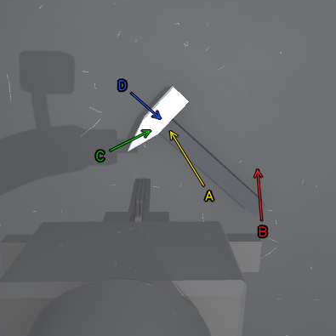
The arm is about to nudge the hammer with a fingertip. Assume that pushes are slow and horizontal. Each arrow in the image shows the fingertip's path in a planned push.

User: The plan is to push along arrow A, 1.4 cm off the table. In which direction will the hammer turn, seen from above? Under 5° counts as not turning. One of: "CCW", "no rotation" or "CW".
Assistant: CCW
